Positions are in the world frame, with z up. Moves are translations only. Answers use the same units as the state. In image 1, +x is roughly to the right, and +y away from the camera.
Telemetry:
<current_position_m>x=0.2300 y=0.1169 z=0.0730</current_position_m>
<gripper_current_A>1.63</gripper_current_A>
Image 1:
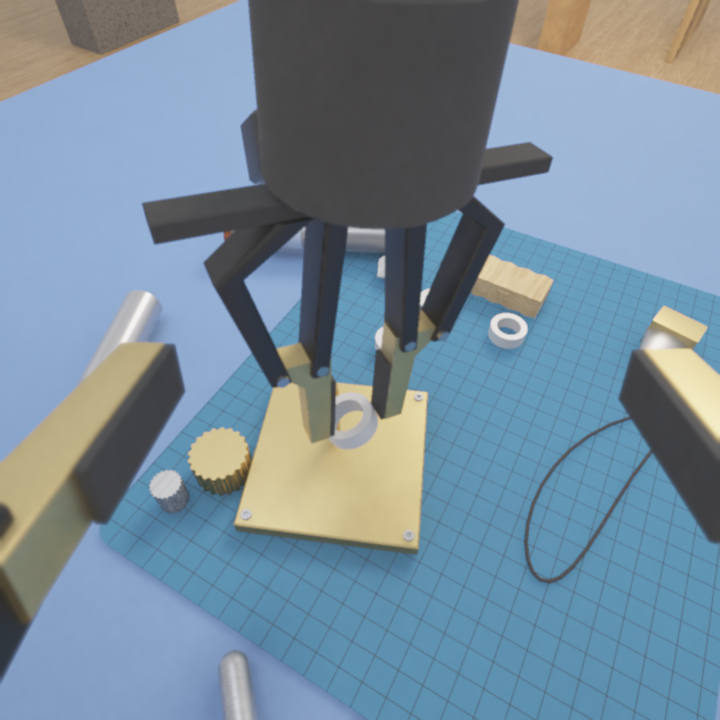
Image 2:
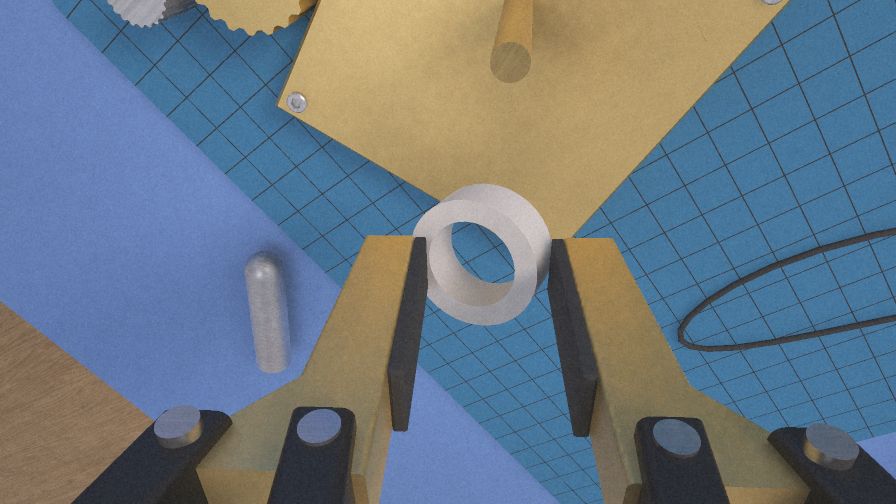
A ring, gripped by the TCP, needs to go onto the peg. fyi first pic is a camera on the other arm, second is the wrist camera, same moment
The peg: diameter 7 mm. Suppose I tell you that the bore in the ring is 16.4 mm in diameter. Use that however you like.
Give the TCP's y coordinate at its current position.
0.1169 m
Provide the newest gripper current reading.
1.63 A
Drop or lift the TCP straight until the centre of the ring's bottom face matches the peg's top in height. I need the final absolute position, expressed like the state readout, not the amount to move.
x=0.2300 y=0.1169 z=0.0634
